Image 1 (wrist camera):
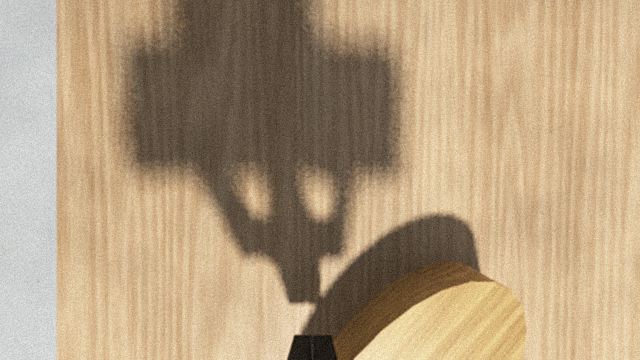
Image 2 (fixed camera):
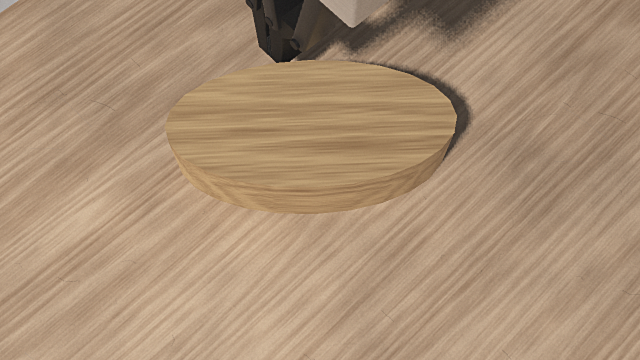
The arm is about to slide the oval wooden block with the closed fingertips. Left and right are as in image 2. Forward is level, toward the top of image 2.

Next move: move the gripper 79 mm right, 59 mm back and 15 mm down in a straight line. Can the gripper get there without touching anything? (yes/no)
no
